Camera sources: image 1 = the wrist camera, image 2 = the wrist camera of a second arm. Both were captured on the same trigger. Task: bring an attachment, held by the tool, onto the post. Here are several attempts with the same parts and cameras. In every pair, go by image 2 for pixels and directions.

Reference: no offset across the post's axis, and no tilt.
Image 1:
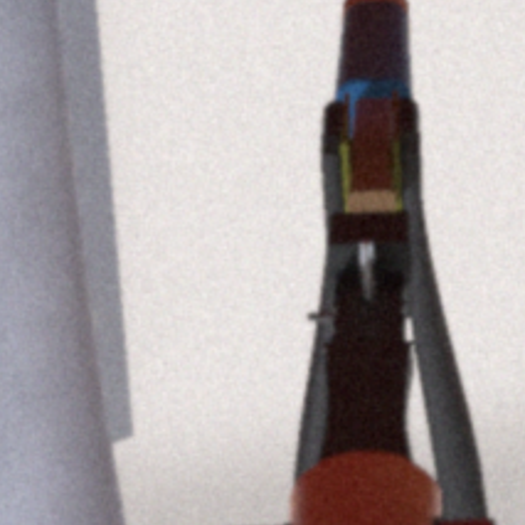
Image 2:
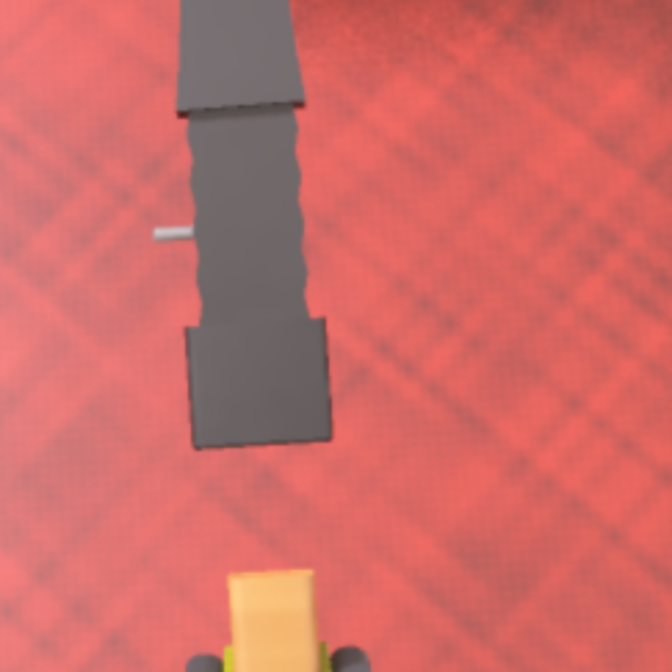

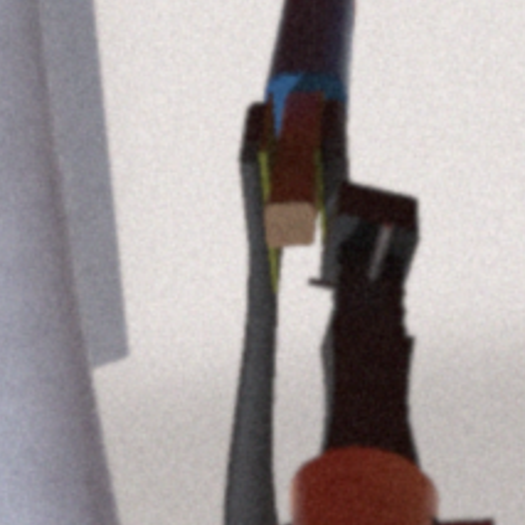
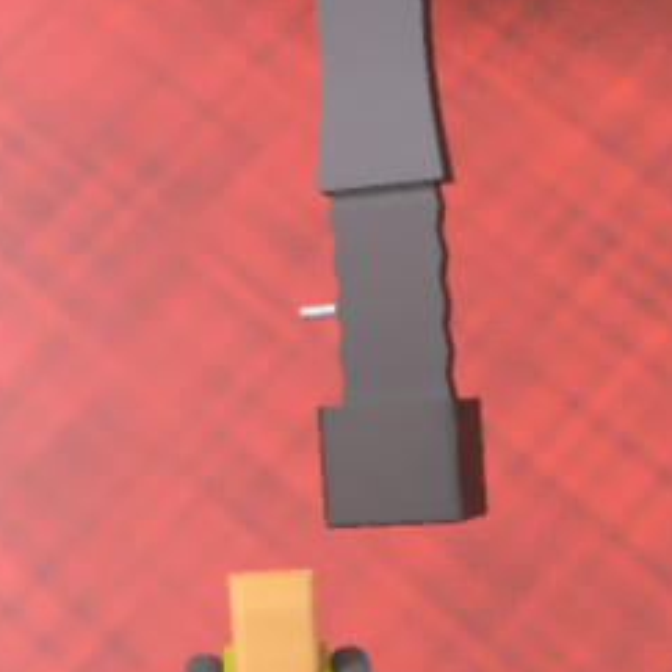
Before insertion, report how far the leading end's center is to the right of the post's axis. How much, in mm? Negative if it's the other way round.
+10.7
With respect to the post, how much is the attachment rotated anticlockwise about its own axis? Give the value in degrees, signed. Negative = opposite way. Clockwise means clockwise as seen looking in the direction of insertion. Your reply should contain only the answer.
-17
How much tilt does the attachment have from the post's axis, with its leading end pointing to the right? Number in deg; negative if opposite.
0

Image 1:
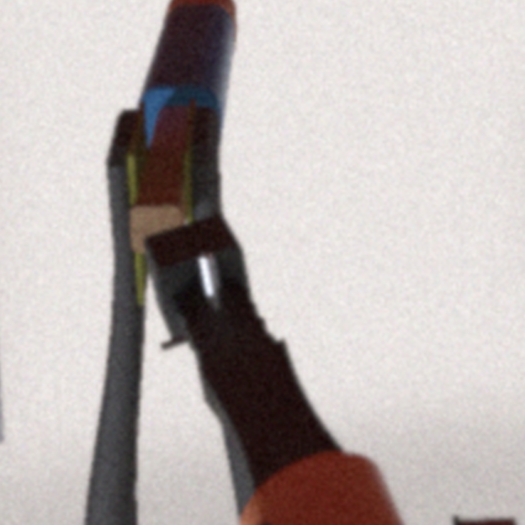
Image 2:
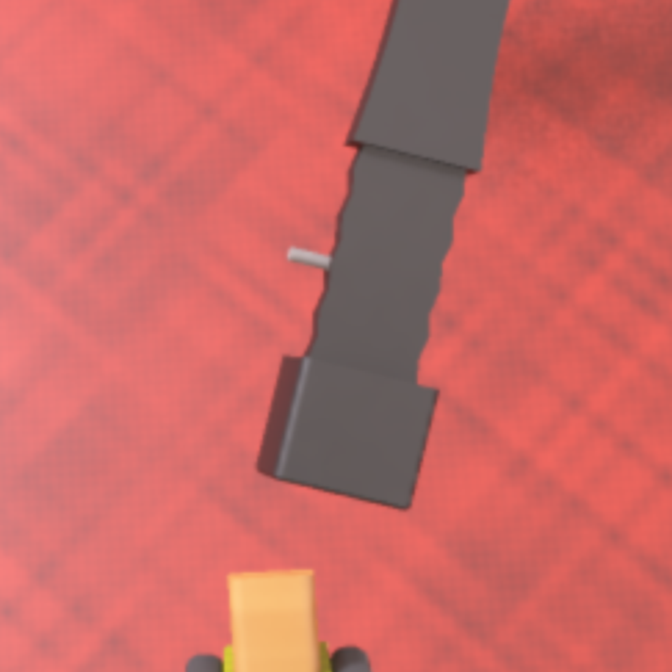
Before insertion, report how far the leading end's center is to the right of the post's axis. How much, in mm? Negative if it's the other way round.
+4.9
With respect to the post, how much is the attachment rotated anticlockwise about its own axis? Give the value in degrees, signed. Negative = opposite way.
+8
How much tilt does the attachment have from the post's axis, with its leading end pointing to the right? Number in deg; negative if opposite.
-17

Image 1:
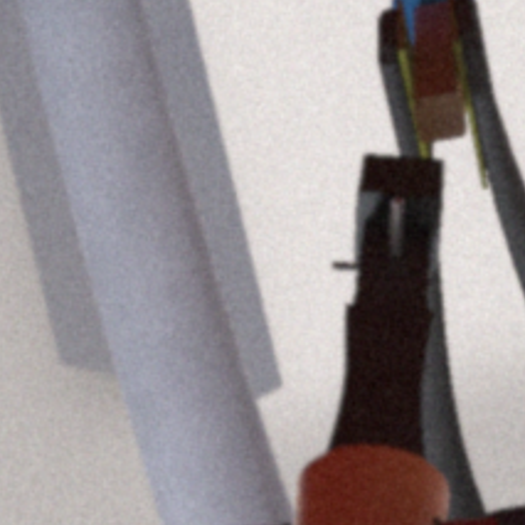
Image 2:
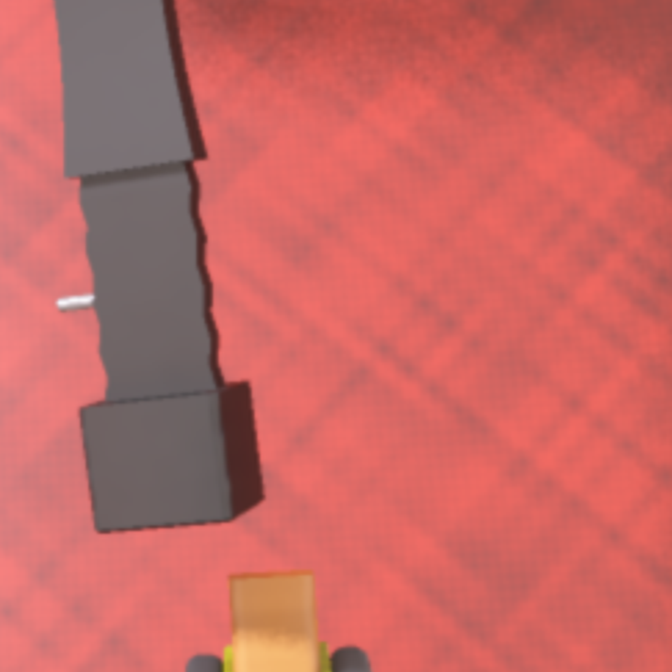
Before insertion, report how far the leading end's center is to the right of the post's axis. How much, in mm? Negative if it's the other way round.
-6.5
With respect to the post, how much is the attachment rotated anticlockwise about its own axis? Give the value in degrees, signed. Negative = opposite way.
-14
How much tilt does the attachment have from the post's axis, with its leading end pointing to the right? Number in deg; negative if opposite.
+4

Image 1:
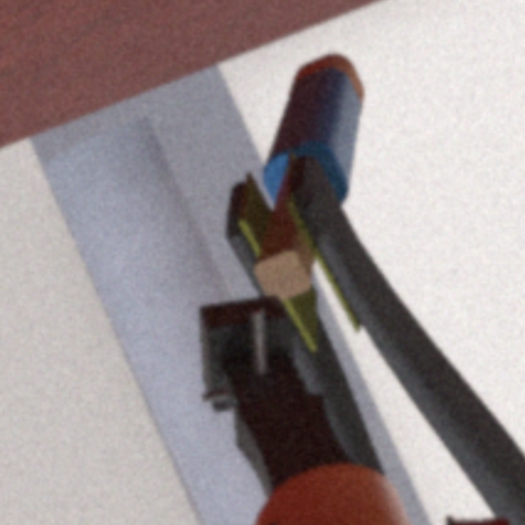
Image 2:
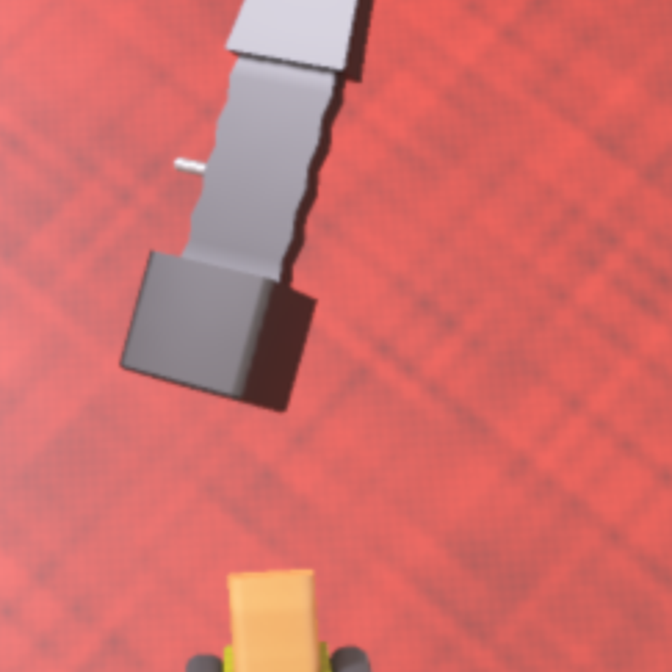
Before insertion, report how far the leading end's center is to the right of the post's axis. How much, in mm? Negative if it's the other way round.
-4.3
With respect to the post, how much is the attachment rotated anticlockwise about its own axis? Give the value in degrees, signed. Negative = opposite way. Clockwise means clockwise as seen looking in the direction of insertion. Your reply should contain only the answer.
-22
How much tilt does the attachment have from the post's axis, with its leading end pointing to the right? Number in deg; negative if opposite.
-19

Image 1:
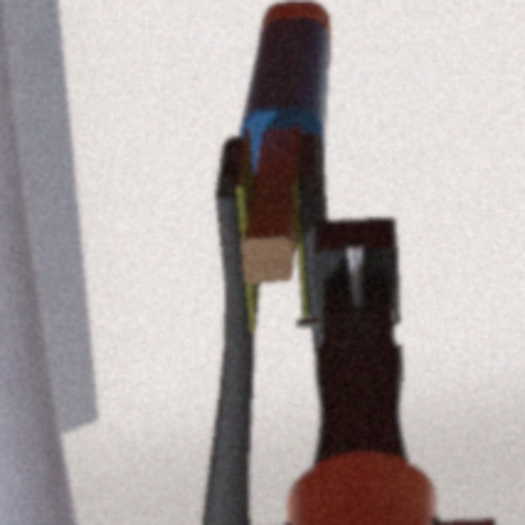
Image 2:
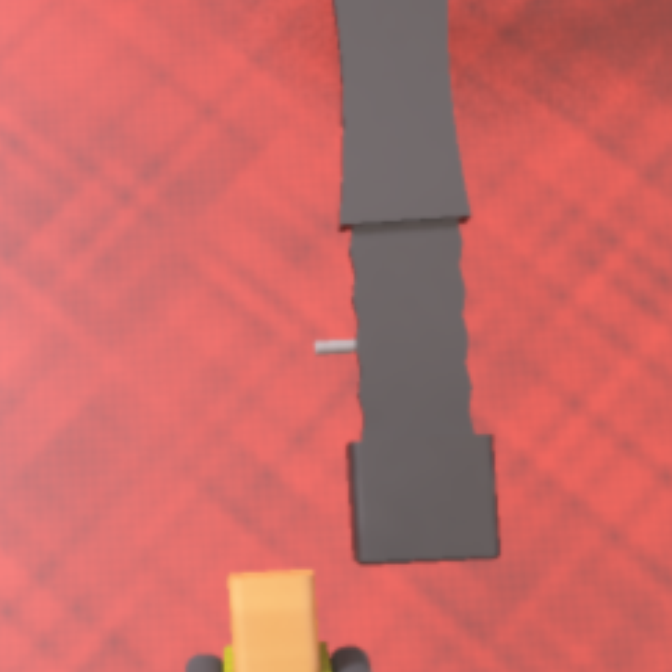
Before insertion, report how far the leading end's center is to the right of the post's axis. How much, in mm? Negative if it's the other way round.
+11.7
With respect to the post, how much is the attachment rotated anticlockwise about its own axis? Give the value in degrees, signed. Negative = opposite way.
0
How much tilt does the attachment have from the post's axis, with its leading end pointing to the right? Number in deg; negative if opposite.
0
